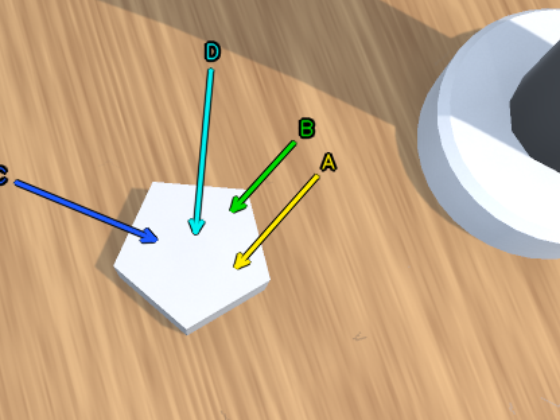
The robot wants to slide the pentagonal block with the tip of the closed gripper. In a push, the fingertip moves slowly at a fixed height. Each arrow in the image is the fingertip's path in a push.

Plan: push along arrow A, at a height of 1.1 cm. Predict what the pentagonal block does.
It slides, and turns clockwise by about 20° (seen from above).
